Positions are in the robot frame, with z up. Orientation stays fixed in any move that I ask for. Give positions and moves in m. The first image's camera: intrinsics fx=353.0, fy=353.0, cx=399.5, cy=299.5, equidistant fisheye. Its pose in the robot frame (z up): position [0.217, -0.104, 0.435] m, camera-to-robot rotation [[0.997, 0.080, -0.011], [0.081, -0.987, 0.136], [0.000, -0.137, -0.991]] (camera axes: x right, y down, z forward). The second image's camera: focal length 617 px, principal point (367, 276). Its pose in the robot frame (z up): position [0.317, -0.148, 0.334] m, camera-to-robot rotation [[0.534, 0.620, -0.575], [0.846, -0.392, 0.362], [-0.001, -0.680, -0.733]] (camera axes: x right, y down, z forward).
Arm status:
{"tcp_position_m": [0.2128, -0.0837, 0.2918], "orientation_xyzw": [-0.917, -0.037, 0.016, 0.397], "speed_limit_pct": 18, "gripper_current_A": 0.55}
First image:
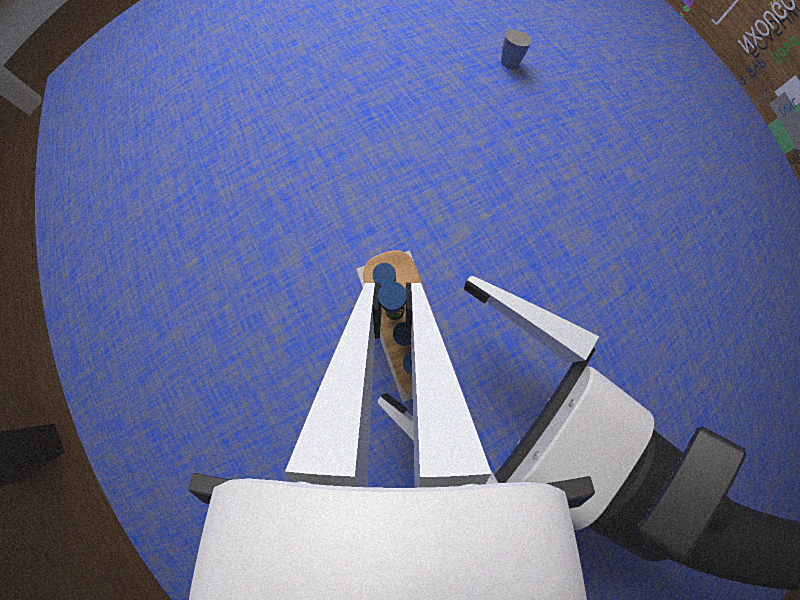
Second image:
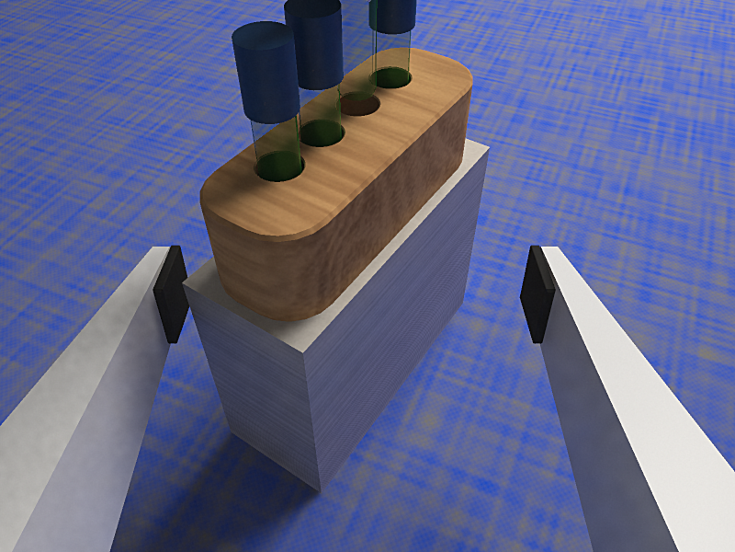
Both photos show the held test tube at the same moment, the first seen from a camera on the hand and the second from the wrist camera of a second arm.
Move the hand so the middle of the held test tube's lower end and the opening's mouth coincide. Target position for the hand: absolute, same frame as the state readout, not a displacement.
[0.2132, -0.0837, 0.2890]
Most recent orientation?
[-0.917, -0.037, 0.016, 0.397]
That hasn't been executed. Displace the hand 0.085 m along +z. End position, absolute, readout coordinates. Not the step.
[0.2128, -0.0837, 0.3768]
